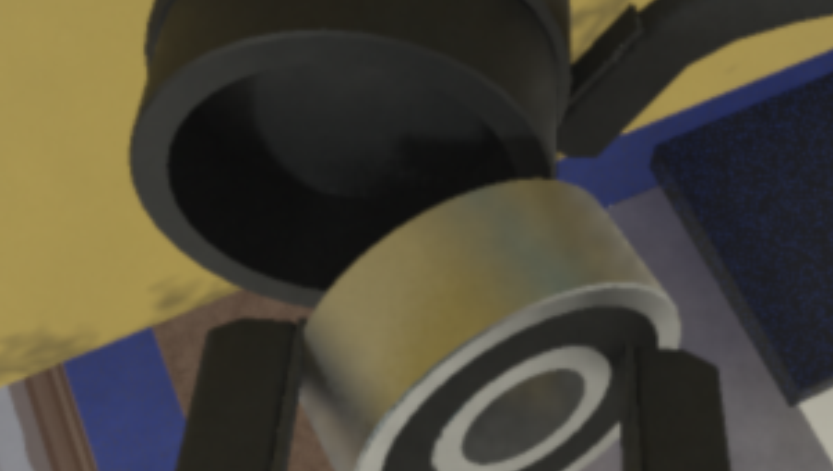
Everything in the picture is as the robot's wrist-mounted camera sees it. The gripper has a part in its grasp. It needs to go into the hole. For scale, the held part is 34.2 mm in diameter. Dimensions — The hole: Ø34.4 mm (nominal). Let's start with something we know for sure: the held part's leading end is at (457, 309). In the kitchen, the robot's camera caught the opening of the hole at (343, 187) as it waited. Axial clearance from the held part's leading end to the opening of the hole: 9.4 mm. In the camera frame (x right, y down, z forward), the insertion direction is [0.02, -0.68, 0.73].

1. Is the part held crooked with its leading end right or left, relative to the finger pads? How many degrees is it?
Left, 30.1°

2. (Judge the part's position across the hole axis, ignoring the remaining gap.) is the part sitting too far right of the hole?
yes

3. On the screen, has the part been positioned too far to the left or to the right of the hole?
It has been positioned too far to the right.

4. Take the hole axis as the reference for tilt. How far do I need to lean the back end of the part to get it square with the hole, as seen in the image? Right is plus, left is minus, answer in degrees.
-30.1°

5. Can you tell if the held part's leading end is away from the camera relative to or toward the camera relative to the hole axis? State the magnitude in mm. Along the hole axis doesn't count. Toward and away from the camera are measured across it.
Away, 5.3 mm
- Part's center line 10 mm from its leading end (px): (507, 389)
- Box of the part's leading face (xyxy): [293, 179, 608, 427]
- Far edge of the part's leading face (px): (445, 409)
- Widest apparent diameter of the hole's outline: 352 px
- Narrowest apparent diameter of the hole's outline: 226 px
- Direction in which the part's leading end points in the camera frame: [-0.48, -0.62, 0.62]
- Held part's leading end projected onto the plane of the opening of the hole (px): (462, 233)
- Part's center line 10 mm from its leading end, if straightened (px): (452, 399)
